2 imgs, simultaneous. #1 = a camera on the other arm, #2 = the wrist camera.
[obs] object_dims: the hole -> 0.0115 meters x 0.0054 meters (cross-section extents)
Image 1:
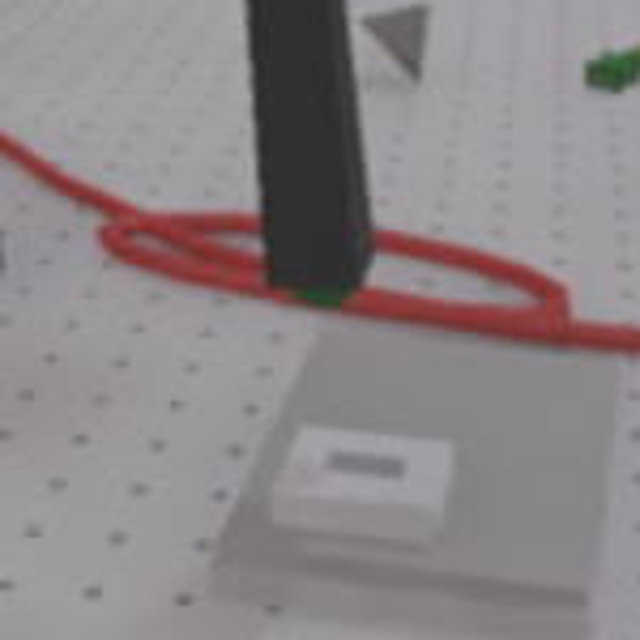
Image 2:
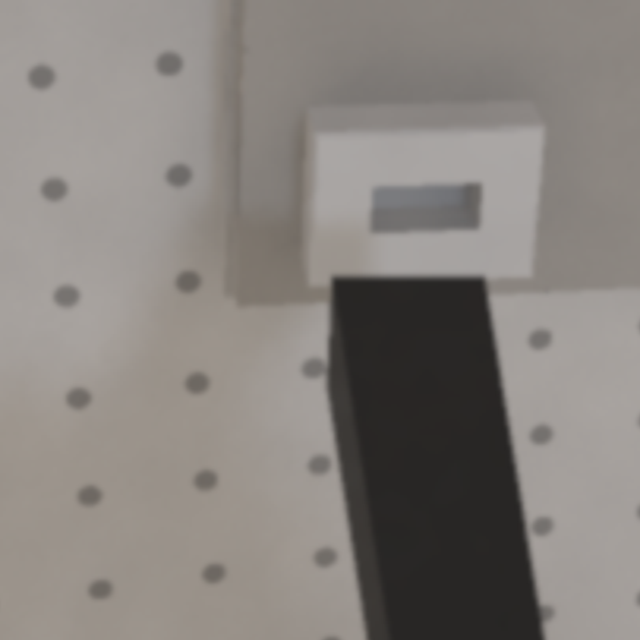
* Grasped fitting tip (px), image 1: (324, 304)
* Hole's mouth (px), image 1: (365, 464)
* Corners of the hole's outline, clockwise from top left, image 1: (331, 450), (408, 459), (401, 479), (323, 469)
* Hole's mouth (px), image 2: (426, 208)
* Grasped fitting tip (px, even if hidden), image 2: (399, 297)
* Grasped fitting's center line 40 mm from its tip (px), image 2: (452, 625)
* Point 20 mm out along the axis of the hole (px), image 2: (464, 314)
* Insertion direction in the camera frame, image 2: [-0.17, -0.34, 0.93]
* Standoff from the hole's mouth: 0.0231 m
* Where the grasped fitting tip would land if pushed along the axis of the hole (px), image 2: (362, 174)
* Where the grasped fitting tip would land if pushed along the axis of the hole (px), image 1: (325, 444)

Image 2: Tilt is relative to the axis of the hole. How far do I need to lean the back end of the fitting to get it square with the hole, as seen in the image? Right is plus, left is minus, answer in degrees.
5°

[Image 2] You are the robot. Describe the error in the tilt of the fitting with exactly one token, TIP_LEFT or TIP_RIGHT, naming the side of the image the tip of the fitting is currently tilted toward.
TIP_RIGHT

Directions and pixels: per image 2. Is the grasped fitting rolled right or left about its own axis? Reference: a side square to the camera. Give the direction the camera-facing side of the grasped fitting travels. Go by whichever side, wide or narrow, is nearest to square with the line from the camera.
Right

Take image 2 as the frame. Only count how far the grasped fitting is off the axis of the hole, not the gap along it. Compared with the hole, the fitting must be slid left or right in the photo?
Right

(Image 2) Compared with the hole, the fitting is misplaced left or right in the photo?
Left

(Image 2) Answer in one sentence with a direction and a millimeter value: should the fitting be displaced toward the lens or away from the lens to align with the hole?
It should be displaced 6.2 mm away from the lens.

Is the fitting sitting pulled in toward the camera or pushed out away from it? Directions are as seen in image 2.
Pulled in toward the camera, 6.2 mm.

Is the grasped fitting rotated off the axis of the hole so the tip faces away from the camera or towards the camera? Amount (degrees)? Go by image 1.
Away, 1°

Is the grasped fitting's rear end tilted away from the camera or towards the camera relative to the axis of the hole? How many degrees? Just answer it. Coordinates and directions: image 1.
Towards, 1°

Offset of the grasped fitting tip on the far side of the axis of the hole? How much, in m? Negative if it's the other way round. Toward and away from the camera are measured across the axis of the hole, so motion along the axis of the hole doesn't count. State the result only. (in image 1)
0.0055

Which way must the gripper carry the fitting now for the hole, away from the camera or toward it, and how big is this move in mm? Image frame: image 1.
Toward the camera, 5.5 mm.
